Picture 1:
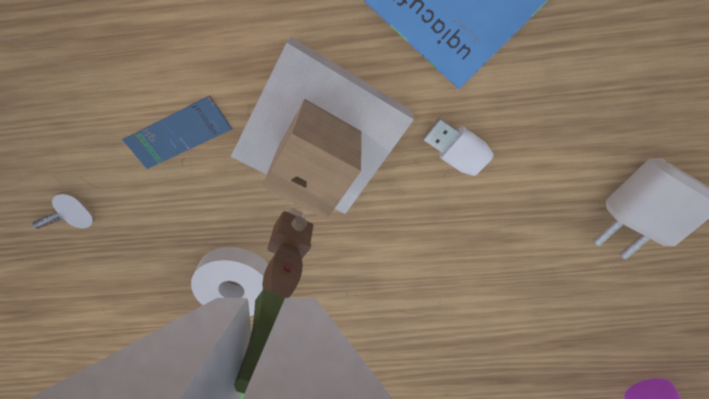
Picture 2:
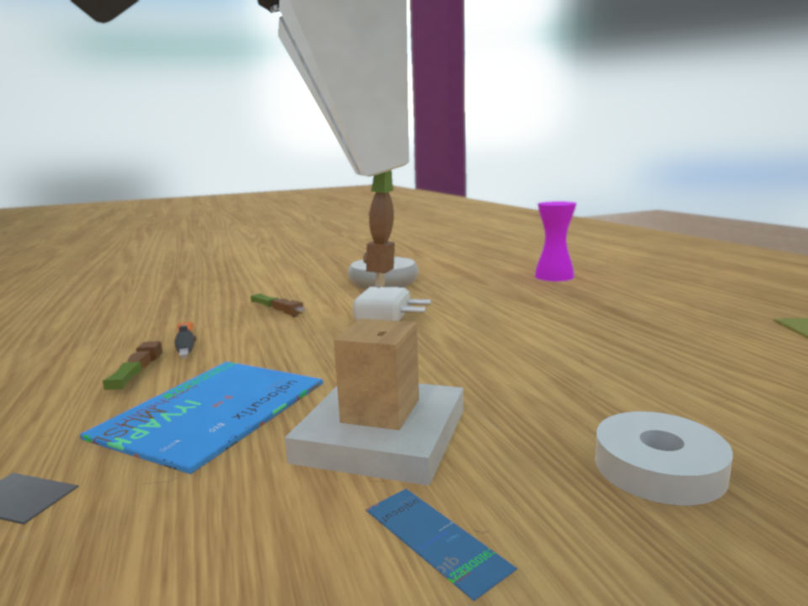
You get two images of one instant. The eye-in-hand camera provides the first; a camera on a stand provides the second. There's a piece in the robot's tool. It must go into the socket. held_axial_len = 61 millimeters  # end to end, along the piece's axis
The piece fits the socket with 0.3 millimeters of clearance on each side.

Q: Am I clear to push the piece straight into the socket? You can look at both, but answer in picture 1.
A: No. Tilt the piece's rear end 4 degrees toward the camera, pivoting on its tip. Shift the piece 1.4 mm left. Then slide it straight in.

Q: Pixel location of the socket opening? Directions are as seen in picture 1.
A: (300, 181)

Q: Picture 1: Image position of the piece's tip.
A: (296, 212)

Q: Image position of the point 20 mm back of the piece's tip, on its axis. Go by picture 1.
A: (287, 255)

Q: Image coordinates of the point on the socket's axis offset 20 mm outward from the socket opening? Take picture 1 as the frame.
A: (292, 212)

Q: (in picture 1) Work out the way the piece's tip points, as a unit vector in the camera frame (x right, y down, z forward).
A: [0.03, -0.61, 0.79]

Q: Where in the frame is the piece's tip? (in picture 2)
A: (379, 286)

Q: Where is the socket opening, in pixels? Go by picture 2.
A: (381, 333)

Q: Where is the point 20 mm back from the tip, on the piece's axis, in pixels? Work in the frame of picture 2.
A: (381, 236)

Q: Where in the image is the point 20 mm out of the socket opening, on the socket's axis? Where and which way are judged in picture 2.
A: (378, 285)

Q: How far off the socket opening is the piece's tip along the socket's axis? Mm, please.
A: 19.2 mm

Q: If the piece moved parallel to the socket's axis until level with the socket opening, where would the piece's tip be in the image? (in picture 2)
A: (381, 332)

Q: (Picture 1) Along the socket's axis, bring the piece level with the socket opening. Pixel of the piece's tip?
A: (303, 183)

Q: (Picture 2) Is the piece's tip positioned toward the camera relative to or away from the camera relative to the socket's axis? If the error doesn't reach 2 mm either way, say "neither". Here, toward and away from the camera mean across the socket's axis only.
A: neither

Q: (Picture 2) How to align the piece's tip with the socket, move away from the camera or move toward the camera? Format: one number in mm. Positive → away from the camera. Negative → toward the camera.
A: -1.4
